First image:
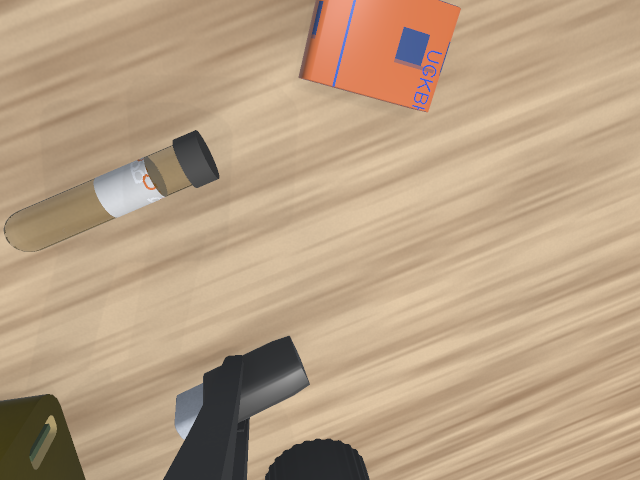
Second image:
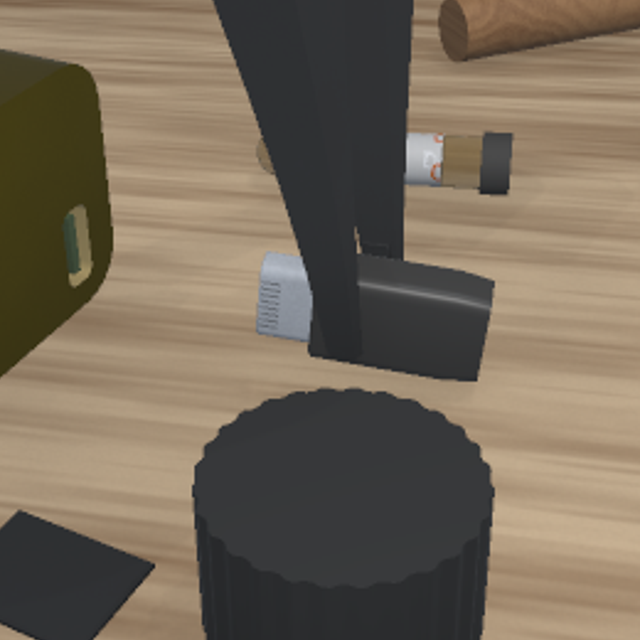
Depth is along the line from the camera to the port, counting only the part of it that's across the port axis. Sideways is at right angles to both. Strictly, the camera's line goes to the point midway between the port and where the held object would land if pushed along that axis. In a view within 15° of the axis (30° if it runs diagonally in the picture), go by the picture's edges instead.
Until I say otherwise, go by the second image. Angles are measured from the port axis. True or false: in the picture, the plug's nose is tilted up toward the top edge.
False
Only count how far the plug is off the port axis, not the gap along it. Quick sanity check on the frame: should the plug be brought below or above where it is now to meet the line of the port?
Below
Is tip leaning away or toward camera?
toward
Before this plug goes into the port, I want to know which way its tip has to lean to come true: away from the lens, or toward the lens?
Away from the lens
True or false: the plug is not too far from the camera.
False
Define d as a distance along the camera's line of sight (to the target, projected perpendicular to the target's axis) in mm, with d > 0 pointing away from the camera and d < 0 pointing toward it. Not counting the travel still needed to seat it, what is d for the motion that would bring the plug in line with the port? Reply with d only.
-1.0
